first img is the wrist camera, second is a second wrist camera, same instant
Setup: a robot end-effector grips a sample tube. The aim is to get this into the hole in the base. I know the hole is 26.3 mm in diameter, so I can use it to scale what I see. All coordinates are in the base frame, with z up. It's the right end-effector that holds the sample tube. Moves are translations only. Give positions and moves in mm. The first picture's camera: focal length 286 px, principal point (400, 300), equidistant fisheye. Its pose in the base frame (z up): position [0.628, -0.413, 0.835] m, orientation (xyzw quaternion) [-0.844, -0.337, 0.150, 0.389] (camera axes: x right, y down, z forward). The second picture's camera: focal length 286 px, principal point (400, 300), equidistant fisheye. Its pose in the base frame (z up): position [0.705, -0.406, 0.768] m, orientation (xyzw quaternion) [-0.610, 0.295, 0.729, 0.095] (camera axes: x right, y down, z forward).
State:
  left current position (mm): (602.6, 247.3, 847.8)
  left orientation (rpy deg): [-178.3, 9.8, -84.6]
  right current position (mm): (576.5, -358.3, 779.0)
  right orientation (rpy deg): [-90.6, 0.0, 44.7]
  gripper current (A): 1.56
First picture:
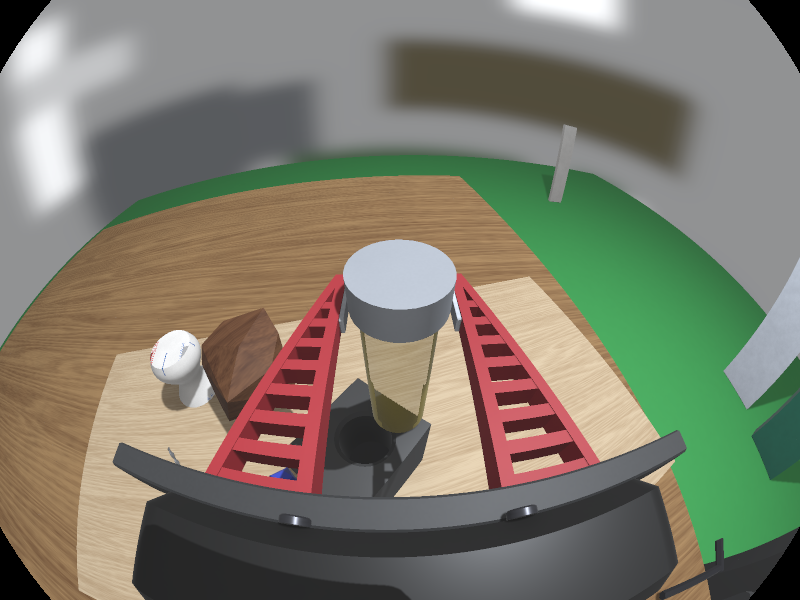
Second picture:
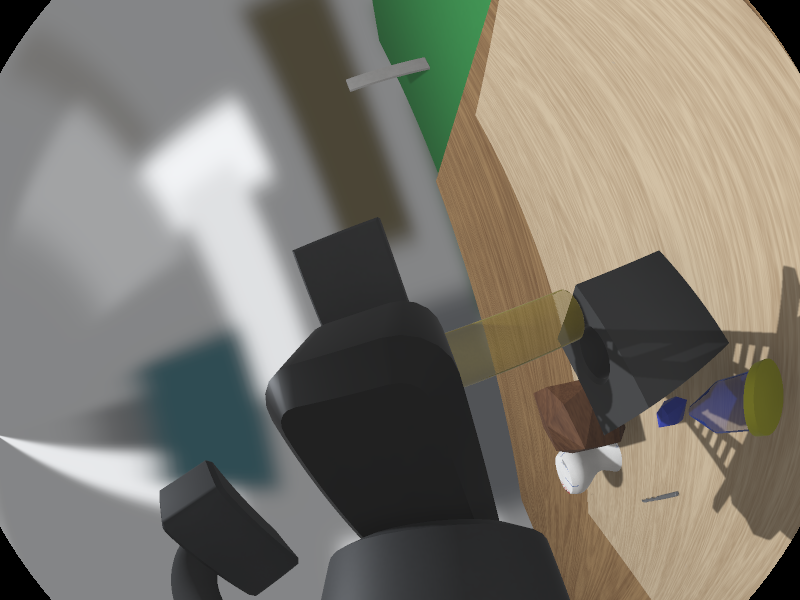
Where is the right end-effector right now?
(576.5, -358.3, 779.0)
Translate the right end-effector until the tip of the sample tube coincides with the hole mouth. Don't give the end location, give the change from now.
(-1.0, -22.1, -0.7)
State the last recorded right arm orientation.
[-90.6, 0.0, 44.7]
